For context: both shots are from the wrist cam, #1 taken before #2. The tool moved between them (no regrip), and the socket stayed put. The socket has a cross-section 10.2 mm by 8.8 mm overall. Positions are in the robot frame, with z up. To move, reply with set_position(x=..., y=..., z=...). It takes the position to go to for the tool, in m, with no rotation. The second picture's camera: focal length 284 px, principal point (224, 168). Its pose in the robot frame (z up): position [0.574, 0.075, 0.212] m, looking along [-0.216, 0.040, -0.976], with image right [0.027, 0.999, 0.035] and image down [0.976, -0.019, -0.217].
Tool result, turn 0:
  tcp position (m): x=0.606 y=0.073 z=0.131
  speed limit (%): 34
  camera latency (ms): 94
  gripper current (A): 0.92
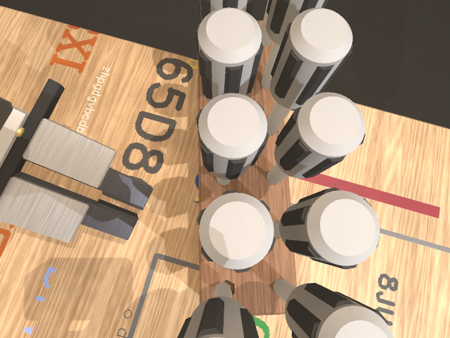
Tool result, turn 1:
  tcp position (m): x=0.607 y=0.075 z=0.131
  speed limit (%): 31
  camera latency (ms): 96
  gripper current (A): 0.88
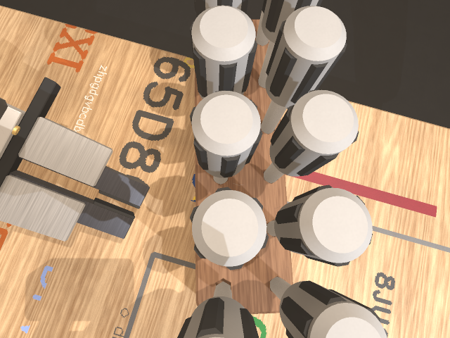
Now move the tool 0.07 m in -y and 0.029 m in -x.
set_position(x=0.578, y=0.005, z=0.131)

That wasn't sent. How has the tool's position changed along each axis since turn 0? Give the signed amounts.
x=0.001 y=0.002 z=0.000
